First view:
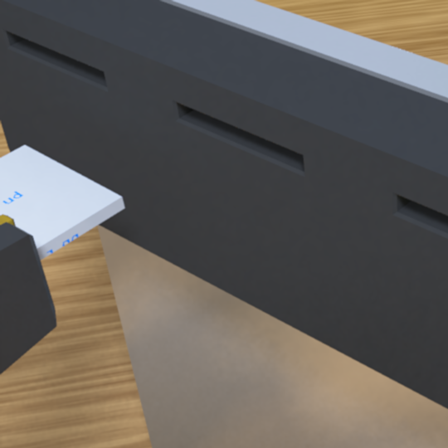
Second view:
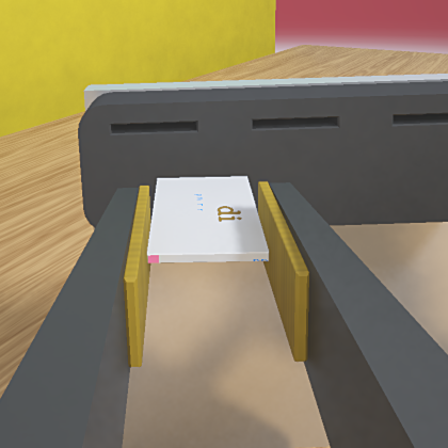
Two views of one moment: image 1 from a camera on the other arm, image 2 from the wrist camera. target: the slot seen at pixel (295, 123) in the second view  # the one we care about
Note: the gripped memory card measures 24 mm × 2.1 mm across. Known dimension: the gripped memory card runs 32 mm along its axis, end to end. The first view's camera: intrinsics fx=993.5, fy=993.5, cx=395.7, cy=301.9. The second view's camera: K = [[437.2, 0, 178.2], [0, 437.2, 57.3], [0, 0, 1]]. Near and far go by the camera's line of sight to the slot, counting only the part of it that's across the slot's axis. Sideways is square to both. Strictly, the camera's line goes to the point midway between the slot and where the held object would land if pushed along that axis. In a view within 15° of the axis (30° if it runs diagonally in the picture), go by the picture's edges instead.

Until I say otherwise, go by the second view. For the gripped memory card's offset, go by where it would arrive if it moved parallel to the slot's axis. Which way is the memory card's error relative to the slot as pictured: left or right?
Left
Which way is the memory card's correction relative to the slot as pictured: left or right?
Right
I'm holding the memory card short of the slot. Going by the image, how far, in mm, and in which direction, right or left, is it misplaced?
30.0 mm, left
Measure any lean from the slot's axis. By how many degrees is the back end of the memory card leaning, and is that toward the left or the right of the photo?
2°, toward the left.
